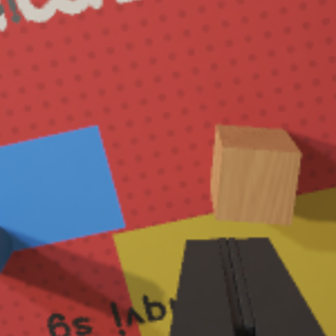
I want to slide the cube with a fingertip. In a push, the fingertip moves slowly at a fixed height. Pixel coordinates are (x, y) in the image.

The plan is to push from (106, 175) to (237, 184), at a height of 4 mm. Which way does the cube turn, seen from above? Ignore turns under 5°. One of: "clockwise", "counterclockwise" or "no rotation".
counterclockwise
